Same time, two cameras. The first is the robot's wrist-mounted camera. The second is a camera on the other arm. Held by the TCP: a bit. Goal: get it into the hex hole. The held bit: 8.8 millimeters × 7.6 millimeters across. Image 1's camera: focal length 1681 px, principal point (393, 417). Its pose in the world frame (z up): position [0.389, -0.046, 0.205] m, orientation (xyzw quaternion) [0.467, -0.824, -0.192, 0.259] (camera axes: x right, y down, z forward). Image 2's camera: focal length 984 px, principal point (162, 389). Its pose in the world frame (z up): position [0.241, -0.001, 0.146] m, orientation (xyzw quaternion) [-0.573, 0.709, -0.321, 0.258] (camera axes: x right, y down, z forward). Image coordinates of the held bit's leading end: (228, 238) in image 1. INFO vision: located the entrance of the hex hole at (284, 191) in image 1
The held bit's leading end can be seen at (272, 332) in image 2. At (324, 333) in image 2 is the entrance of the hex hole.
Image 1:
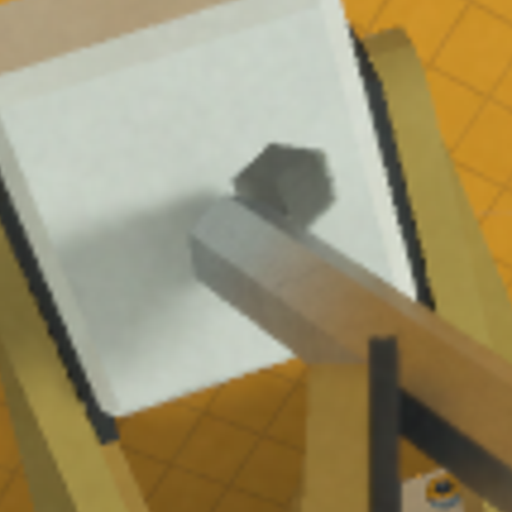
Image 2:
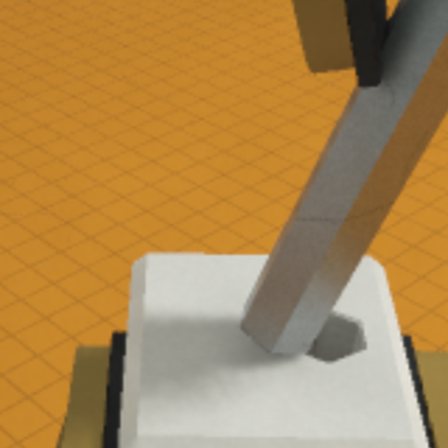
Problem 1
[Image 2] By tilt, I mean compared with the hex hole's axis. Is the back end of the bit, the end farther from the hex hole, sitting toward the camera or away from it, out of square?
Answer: Away from it
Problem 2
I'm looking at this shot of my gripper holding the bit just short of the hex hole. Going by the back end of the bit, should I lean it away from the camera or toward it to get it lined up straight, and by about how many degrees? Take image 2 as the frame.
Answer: Toward the camera, 4°
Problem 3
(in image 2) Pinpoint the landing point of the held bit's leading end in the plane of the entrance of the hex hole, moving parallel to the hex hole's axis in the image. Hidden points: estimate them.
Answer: (271, 343)
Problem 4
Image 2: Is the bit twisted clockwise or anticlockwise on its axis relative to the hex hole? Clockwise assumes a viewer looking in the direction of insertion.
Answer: Clockwise
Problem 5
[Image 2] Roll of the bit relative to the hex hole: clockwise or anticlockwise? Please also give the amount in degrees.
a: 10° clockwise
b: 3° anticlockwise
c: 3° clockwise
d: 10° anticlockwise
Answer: a
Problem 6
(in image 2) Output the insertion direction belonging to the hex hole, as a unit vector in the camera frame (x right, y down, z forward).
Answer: [0.00, 0.74, 0.67]
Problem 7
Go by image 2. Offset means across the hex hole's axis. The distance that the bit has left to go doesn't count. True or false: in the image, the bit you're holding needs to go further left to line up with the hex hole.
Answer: False
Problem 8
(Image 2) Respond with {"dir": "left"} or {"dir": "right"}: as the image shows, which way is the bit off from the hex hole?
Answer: {"dir": "left"}
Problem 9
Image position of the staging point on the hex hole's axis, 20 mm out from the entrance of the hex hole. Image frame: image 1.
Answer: (337, 314)
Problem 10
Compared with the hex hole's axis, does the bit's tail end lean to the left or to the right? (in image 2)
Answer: Right
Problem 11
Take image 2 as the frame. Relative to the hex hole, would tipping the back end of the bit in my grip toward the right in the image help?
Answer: No
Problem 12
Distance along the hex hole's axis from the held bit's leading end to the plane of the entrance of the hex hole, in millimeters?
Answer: 1.4 mm
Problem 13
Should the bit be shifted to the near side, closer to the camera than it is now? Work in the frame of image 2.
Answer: No
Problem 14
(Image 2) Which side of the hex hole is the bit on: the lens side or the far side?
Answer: the lens side
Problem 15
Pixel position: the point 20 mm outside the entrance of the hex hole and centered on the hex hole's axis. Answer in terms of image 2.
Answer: (348, 169)
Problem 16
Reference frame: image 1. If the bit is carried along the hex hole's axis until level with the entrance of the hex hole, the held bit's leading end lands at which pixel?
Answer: (225, 230)
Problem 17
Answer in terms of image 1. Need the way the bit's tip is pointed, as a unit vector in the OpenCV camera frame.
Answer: [-0.55, -0.41, 0.73]
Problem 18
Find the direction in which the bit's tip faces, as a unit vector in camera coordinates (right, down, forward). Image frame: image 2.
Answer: [-0.33, 0.71, 0.62]
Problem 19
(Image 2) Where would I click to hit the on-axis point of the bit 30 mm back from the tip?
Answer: (411, 77)
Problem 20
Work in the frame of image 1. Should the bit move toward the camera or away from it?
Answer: toward
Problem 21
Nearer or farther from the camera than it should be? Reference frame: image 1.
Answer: farther
